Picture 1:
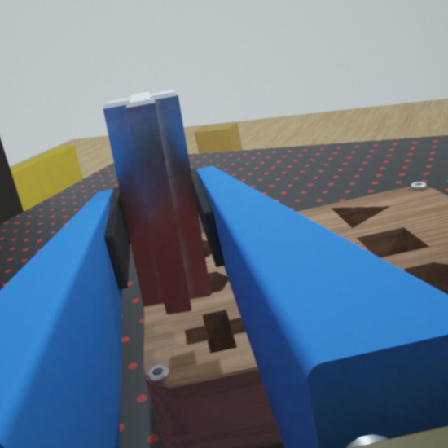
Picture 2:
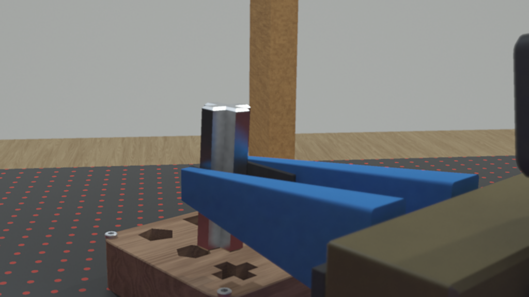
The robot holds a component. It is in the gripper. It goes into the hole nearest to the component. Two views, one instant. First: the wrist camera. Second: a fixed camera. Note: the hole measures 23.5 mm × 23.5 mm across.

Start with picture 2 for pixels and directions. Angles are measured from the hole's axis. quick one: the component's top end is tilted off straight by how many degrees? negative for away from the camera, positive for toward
-2°
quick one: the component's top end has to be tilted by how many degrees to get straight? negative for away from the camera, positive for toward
+2°
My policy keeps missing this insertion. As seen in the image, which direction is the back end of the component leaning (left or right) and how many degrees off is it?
Right, 2 degrees
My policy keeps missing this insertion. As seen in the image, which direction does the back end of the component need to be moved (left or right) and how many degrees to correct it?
Left, 2 degrees
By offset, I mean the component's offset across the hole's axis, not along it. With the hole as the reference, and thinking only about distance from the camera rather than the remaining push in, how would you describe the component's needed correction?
Further from the camera
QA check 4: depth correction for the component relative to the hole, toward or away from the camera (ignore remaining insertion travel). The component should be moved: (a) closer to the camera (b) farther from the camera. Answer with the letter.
b
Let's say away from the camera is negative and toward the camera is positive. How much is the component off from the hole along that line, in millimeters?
+9 mm
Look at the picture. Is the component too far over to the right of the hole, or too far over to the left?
left
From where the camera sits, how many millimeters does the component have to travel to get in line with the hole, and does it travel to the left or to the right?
7 mm, to the right
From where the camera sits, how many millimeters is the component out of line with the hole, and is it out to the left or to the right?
7 mm, to the left
